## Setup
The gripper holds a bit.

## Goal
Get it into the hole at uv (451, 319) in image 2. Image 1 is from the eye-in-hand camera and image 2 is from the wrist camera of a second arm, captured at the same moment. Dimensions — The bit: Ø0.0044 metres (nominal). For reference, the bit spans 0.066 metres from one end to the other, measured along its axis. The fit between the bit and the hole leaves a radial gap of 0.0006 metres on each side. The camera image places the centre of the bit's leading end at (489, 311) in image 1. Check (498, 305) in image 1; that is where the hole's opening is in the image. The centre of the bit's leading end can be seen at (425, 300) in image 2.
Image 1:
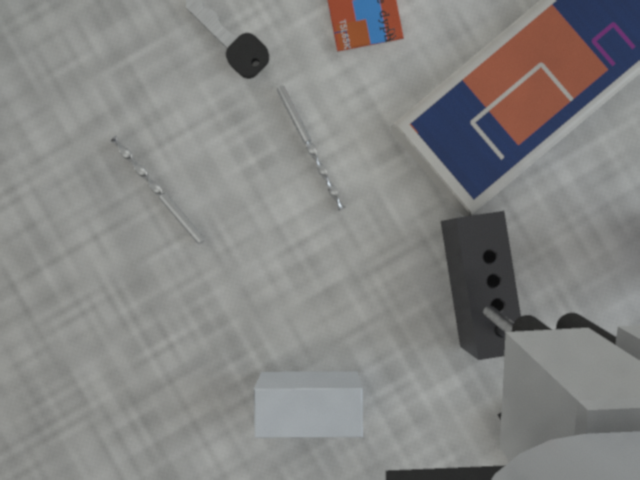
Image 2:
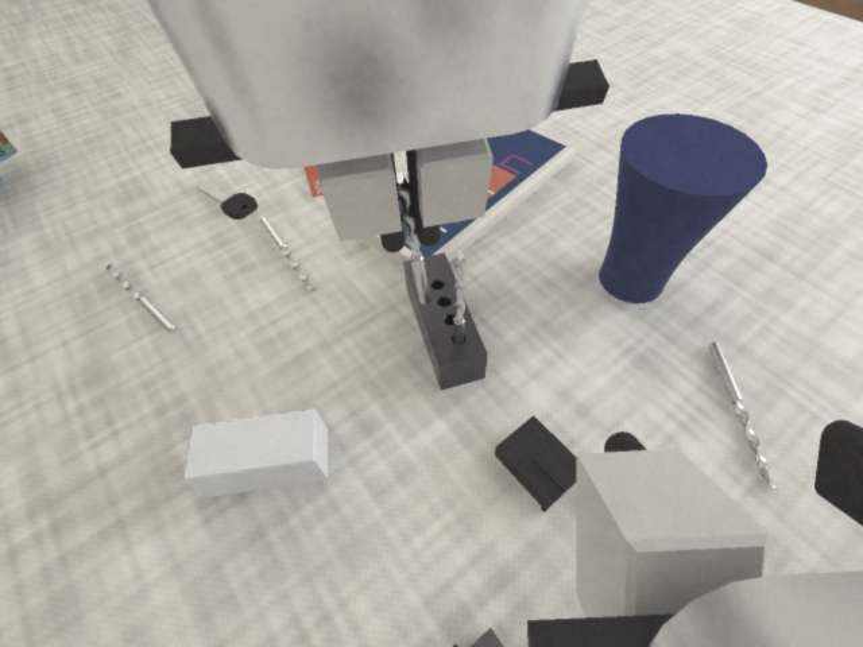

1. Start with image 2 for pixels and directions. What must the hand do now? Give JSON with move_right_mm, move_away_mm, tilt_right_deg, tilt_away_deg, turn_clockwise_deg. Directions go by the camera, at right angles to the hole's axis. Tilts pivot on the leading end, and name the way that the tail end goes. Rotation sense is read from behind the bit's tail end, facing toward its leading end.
{"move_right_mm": 10.6, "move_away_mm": 0.8, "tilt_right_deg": 4, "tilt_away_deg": 7, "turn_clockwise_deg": 0}
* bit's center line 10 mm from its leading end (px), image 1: (499, 319)
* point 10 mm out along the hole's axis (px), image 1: (510, 309)
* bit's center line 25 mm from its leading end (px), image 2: (417, 264)
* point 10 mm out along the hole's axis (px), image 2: (451, 304)
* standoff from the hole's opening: 14.7 mm
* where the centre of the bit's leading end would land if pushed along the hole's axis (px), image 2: (427, 321)
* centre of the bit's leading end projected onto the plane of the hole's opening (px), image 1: (473, 305)
